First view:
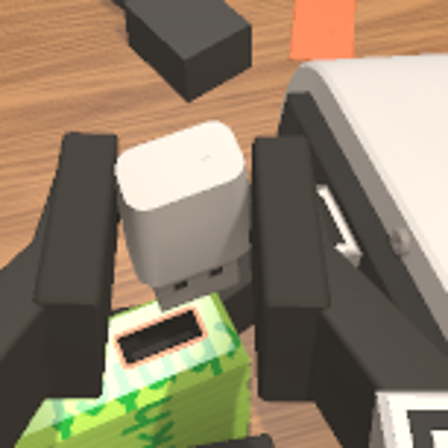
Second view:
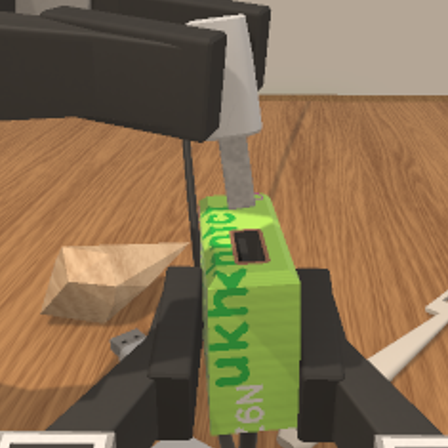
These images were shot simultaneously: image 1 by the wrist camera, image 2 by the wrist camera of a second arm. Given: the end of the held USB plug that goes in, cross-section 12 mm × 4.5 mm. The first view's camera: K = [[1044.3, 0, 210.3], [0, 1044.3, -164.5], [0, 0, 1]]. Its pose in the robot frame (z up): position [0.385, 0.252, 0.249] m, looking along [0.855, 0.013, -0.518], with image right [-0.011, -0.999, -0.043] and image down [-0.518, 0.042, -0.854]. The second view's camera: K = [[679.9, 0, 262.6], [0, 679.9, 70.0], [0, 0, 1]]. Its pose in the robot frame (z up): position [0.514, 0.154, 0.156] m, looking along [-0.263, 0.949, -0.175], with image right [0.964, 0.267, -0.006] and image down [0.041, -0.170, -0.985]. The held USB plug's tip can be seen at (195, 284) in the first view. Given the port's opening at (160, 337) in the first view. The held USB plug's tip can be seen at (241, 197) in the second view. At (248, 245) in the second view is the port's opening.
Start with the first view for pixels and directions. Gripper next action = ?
Swing the held USB plug's tail end 3 deg right and 8 deg to the far side, pivoting on its tip. Twist it 4 deg counterclockwise, as seen from its tail end. Shift the held USB plug 0.0056 m left. Then slide it straight in.

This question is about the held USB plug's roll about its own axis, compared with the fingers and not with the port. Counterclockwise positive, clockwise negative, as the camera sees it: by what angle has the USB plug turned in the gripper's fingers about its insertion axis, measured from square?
20°

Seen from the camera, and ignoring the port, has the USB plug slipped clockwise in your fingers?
No

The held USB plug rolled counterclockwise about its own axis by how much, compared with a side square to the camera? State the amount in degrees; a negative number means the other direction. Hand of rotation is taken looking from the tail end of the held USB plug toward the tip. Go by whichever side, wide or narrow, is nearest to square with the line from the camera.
12

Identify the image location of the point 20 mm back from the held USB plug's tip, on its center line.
(185, 209)

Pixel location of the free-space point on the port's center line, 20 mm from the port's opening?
(155, 249)

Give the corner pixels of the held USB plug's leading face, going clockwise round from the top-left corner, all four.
(151, 285), (228, 256), (239, 283), (161, 314)

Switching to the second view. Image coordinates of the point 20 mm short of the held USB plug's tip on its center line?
(224, 81)

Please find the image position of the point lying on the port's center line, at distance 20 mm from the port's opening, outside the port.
(248, 139)

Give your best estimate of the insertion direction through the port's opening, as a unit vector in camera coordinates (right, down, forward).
[0.00, 0.98, 0.21]

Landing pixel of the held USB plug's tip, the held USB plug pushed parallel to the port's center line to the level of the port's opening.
(241, 260)

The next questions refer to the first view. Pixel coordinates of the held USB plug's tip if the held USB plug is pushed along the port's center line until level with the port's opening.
(197, 333)
